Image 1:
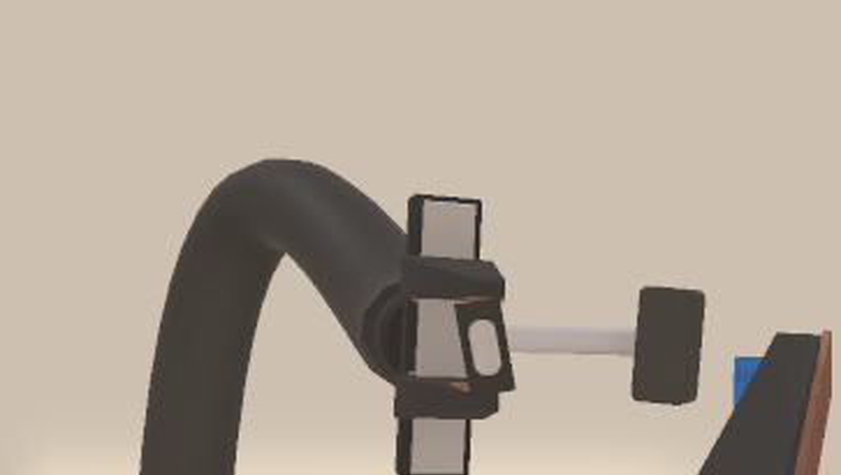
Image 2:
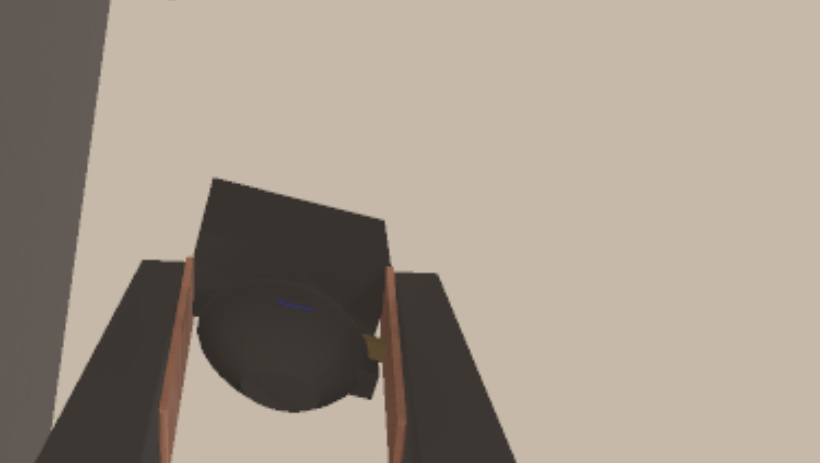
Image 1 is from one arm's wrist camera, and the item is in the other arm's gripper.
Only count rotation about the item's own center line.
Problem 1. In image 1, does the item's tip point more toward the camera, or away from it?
Toward
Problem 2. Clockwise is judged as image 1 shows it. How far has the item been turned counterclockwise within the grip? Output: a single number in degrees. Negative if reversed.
12
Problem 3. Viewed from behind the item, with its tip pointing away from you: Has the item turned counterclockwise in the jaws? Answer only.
No
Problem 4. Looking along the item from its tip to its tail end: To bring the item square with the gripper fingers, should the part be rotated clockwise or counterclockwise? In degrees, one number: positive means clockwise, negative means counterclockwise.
12
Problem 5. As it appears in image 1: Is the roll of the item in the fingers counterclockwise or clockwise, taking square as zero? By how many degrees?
12° counterclockwise
